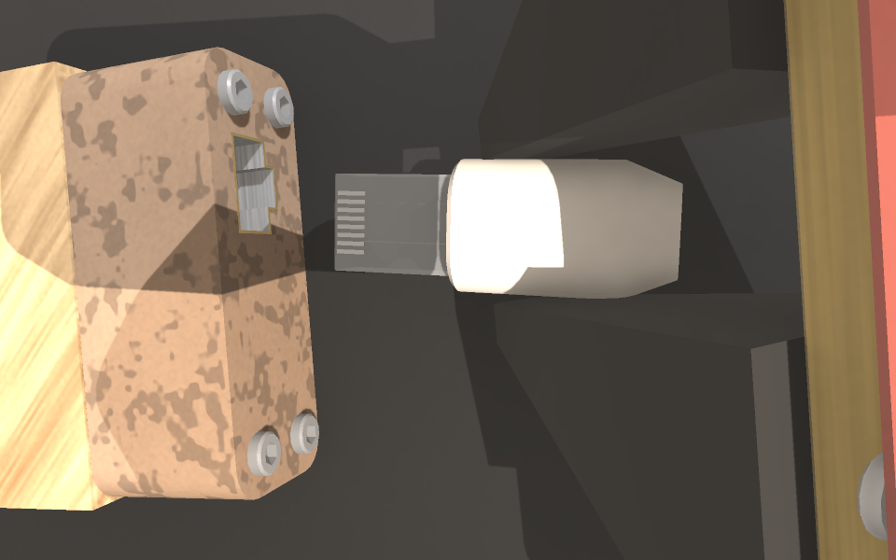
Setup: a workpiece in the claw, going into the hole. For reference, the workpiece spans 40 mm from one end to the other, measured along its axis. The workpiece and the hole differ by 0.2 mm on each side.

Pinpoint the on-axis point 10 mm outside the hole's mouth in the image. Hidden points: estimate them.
[320, 176]

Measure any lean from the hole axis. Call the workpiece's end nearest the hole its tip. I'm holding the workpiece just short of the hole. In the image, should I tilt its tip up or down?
Down

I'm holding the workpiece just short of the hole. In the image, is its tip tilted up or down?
Up

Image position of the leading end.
[345, 221]

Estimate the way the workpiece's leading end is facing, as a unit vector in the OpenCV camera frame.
[-0.96, -0.05, 0.28]

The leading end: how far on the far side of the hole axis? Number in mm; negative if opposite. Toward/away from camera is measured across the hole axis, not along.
-1.7

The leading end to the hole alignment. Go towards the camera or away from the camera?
Away

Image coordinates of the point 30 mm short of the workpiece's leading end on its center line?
[589, 229]

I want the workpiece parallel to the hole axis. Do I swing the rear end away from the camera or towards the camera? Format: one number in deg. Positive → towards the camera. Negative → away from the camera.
0

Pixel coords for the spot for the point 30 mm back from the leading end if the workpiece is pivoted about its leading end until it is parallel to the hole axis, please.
[588, 197]

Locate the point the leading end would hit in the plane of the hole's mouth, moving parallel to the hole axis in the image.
[251, 231]

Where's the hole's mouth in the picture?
[251, 185]

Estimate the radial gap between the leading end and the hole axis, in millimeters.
6.2 mm
